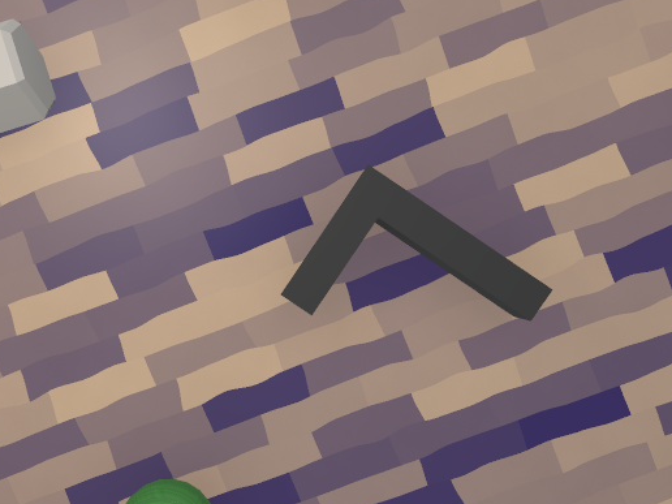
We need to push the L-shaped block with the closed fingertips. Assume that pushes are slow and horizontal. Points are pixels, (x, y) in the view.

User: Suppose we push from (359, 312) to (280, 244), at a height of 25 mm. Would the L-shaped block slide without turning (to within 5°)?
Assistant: No
